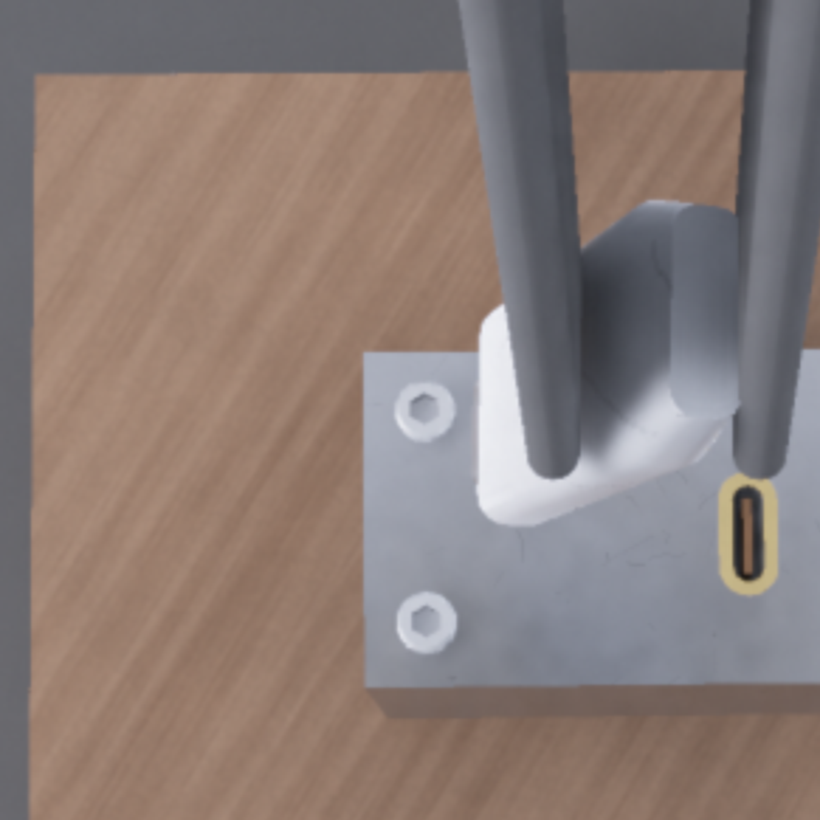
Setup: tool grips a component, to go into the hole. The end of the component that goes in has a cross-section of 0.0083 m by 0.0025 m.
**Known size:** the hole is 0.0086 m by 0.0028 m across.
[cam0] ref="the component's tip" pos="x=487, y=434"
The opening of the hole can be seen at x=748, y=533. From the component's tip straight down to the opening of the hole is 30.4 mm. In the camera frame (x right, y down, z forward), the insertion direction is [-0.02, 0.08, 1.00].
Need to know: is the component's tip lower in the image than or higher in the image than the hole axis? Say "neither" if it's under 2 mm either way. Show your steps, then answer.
Bottom at x=487, y=434, hole at x=748, y=533
Gap along the axis ≈ 30.4 mm
Pushed straight in, it lands at x=507, y=526
Its miss has a component of 6.4 px up in the image
Scale that way ≈ 11.27 px/mm
Offset = 6.4 / 11.27 = 0.6 mm
Answer: neither

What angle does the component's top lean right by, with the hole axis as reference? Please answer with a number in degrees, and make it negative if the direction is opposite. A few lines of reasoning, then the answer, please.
Bottom at x=487, y=434
30 mm back along its center line: x=625, y=357
If it were straight, that would be at x=458, y=301
The difference has a component of 166.2 px right
At about 16.56 px/mm, that's 166.2 / 16.56 = 10.0 mm
Its top leans asin(10.0 / 30) = 19° that way, so its bottom points left
Answer: 19

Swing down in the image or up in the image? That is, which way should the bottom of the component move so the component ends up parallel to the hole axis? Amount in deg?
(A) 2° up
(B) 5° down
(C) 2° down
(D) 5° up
B

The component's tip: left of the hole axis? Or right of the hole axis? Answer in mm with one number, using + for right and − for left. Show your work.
Bottom at x=487, y=434, hole at x=748, y=533
Gap along the axis ≈ 30.4 mm
Pushed straight in, it lands at x=507, y=526
Its miss has a component of 240.4 px left
Scale that way ≈ 11.43 px/mm
Offset = 240.4 / 11.43 = 21.0 mm
Answer: -21.0
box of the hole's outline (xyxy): [731, 485, 764, 581]
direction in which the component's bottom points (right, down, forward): [-0.35, -0.02, 0.94]
